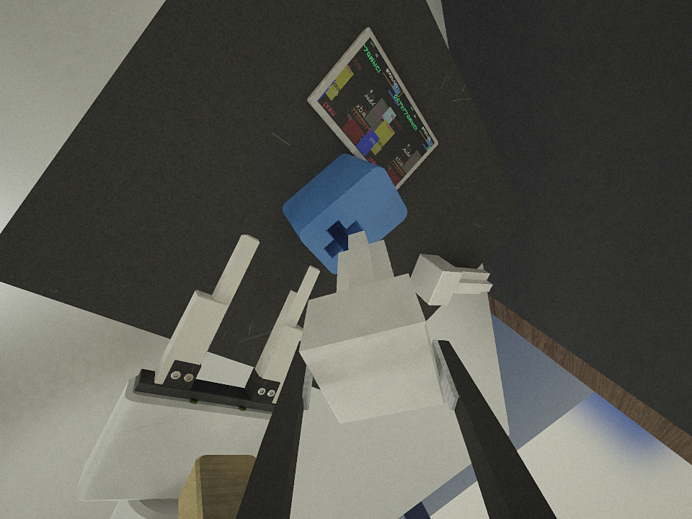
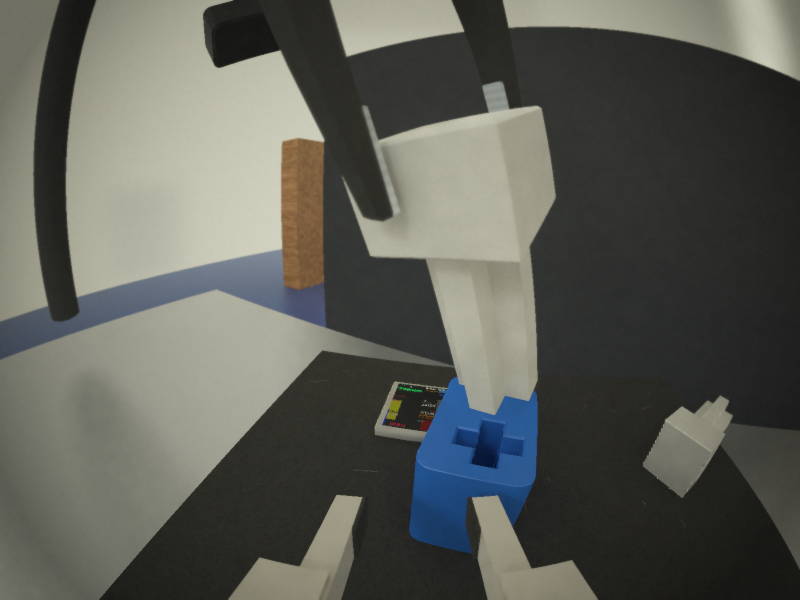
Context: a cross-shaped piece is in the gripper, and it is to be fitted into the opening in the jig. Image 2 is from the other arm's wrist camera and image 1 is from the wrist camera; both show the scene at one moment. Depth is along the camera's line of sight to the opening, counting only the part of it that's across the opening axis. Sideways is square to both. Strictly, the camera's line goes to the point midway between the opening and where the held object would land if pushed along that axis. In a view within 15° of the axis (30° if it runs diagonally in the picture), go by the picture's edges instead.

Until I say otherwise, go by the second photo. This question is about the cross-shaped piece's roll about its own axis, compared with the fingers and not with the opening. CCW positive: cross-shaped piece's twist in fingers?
+18°

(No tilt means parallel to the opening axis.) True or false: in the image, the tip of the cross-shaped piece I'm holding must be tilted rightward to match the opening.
False

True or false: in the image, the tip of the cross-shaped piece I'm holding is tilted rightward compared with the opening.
True

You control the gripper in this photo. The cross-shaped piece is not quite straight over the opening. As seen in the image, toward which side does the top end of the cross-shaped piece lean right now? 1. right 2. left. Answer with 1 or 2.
2

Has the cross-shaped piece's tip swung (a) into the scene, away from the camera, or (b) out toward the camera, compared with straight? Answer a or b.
a

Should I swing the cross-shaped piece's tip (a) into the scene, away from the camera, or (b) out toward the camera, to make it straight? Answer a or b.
b

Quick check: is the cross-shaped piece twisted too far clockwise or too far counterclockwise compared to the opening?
clockwise

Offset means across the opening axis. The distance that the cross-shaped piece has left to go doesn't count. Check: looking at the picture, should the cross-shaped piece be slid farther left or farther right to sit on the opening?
Farther right

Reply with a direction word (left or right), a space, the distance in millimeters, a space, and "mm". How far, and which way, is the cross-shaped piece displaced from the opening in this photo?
left 2.0 mm

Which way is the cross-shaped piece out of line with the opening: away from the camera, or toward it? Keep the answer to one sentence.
It is out of line away from the camera.

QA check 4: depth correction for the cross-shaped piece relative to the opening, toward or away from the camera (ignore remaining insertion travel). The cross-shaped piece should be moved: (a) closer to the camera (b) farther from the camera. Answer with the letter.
a

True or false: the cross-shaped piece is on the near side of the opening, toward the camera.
False
